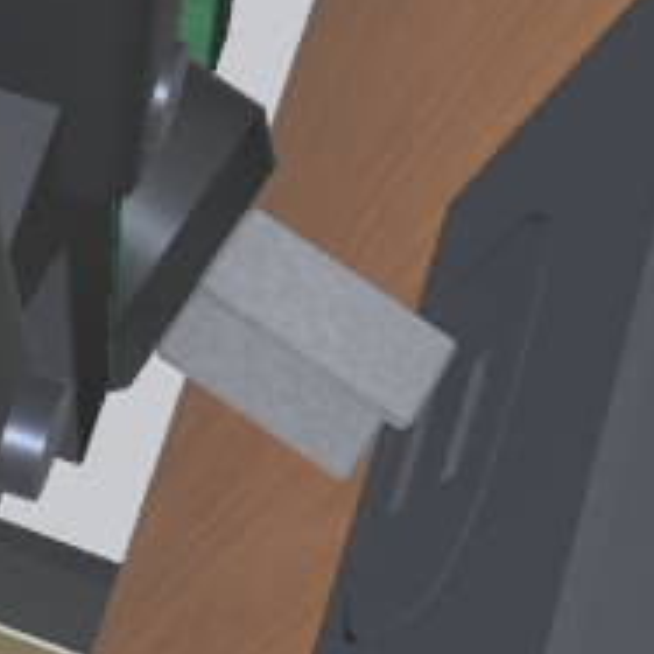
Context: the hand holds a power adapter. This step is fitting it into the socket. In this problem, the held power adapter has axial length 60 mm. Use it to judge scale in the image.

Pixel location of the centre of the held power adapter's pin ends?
[400, 417]

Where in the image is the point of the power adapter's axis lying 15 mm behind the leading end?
[204, 285]

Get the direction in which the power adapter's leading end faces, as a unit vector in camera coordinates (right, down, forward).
[0.83, 0.55, -0.10]

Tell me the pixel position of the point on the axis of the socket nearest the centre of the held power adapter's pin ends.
[399, 418]

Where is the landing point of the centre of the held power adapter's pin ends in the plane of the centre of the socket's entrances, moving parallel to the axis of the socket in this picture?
[439, 432]

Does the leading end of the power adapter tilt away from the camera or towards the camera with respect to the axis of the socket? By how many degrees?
3.4° towards

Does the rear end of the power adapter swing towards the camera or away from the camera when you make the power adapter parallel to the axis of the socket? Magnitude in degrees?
3.4° towards

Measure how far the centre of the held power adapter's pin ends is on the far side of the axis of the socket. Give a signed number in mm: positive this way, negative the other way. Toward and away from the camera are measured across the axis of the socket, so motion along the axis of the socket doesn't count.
-0.3

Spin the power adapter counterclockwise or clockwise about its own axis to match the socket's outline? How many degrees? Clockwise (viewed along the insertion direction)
5.7° clockwise

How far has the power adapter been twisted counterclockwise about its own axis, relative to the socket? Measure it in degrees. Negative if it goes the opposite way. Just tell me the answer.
5.7

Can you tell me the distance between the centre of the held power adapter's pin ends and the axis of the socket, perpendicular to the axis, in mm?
0.4
